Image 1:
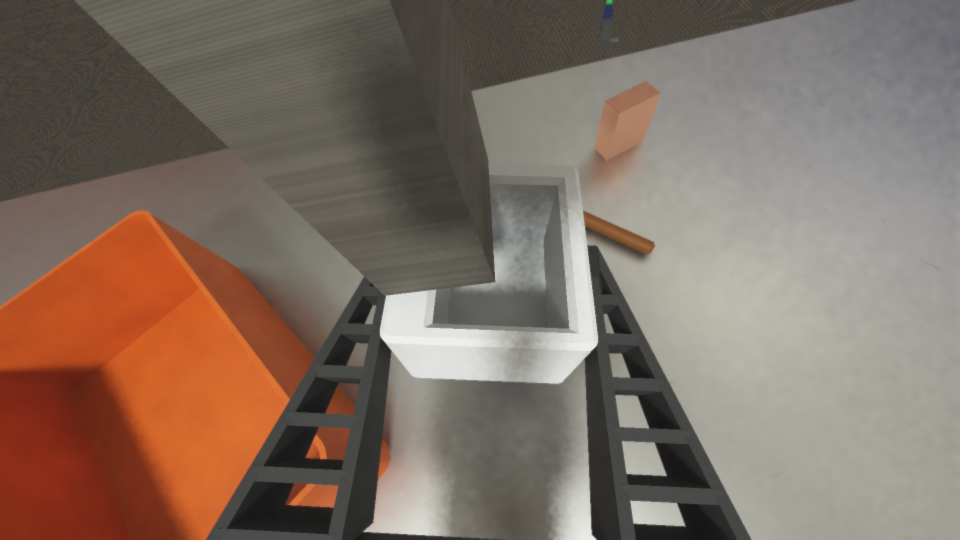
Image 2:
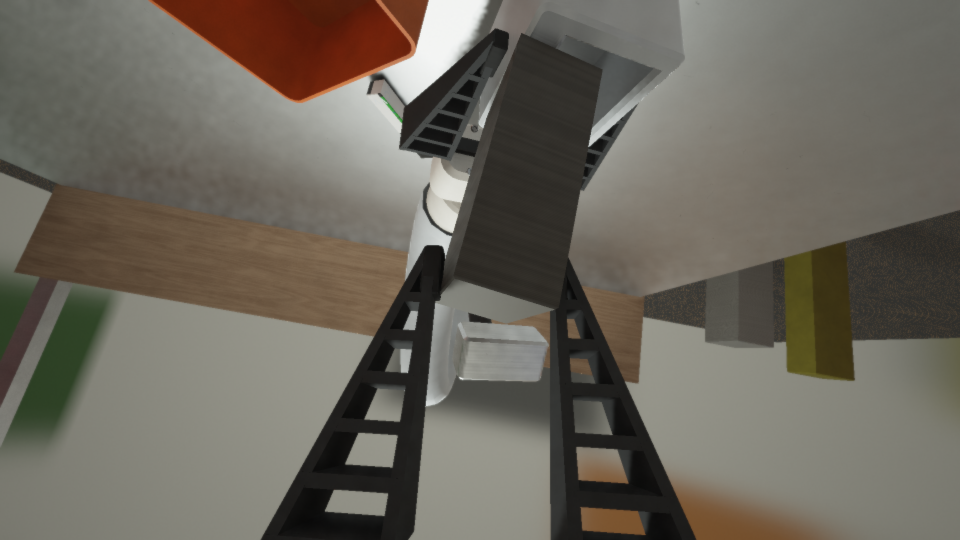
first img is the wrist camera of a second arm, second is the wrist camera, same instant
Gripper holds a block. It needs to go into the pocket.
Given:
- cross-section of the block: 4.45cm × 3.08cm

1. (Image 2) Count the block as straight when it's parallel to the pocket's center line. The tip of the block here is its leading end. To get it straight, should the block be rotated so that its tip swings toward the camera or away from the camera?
Toward the camera
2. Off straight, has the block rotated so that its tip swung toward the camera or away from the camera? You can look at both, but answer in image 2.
Away from the camera
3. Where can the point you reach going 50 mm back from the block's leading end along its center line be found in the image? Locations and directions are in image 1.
(357, 57)
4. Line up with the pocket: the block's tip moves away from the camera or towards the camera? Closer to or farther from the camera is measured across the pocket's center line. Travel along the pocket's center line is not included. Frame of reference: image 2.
Away
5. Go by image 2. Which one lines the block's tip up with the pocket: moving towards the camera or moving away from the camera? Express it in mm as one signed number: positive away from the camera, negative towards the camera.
12.3
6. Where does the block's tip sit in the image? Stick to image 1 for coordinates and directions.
(441, 223)
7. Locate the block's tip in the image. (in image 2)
(537, 95)
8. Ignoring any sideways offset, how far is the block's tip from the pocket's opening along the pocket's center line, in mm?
4.5 mm
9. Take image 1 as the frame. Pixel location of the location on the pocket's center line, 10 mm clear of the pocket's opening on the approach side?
(503, 223)
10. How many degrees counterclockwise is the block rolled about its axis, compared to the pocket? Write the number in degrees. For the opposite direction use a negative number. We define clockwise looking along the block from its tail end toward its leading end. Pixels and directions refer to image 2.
4.3
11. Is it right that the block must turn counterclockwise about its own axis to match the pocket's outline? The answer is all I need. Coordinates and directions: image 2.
No
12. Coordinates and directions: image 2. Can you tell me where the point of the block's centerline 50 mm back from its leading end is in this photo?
(510, 205)
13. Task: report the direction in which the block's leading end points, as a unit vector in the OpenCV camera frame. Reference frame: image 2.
[0.24, -0.93, 0.28]
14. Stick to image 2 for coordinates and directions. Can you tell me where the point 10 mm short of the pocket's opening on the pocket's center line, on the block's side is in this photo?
(572, 124)
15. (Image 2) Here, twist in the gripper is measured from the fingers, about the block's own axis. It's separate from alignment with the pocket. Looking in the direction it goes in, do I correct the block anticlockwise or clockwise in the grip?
anticlockwise
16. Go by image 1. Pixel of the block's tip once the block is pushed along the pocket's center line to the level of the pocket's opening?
(442, 232)
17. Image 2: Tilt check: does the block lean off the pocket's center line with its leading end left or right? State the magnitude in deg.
Right, 9.9 degrees
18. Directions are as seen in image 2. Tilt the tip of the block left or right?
Left
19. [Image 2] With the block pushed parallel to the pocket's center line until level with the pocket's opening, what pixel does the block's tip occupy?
(537, 86)
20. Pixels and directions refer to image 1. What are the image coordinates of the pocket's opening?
(502, 243)
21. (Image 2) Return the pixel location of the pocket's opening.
(572, 104)
